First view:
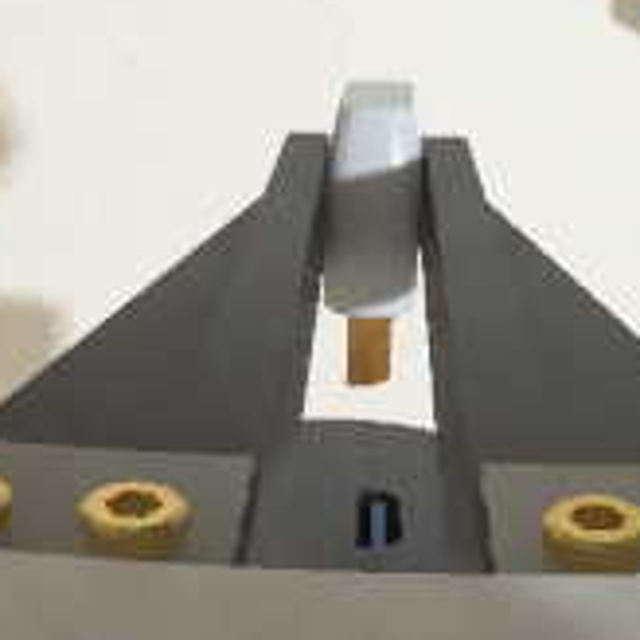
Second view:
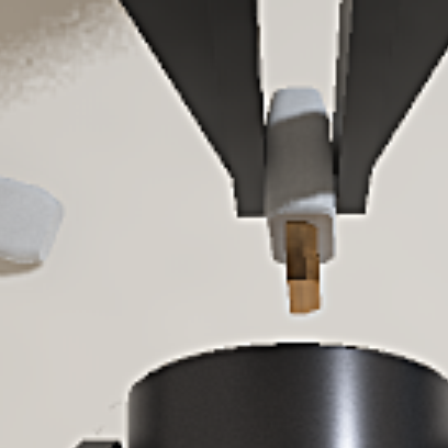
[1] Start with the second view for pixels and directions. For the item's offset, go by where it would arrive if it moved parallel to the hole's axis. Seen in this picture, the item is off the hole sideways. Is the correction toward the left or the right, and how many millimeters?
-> Toward the right, 1.9 mm

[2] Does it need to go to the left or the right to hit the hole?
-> right

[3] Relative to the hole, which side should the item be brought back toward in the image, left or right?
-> Right

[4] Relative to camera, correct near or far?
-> Near

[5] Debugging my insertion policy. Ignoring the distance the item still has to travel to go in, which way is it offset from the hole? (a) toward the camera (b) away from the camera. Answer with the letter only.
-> b

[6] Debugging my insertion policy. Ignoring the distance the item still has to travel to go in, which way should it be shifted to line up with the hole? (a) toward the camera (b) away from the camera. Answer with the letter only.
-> a
